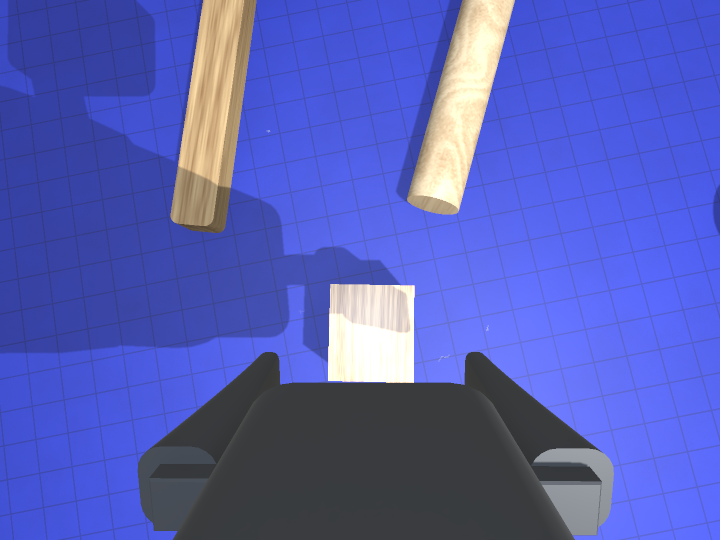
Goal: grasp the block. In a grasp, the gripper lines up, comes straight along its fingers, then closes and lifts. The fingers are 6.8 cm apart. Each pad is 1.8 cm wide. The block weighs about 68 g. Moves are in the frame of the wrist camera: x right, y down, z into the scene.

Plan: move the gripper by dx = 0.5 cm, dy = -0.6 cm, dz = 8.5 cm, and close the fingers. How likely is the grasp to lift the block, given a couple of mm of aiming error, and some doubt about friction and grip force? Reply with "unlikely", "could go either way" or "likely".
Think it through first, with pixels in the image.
Open fingertips: [316, 327] and [436, 327]
Their height above the table: 3.2 cm
Way in: clear.
The fingers overlap it by 2.3 cm from their tips.
Width at the pads: 4.3 cm
Once gripped, the pads press on it head-on.
Weight: about 68 g
Center of mass: [371, 331]
The pads can hold that.
Answer: likely

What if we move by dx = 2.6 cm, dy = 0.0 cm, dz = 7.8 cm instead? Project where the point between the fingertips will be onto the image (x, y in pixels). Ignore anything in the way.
[414, 339]

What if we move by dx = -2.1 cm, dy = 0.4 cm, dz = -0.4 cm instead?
[313, 386]
